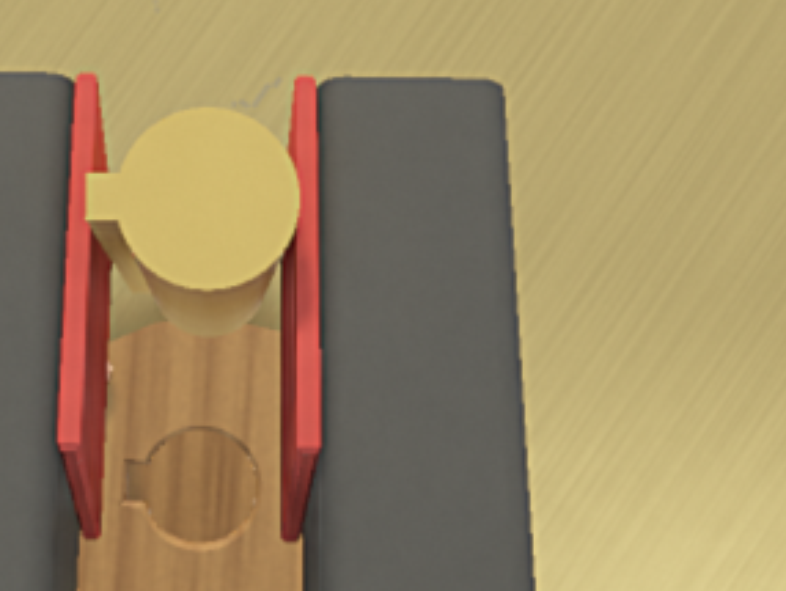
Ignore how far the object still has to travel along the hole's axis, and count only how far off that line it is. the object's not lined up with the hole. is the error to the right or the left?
to the right

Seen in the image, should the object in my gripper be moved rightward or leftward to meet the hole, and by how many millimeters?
Leftward, 0.8 mm

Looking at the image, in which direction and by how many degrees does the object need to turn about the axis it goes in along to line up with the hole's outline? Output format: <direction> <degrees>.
clockwise 3

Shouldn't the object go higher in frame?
No

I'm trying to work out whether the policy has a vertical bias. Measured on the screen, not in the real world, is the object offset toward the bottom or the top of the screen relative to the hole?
Top

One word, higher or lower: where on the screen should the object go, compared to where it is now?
lower
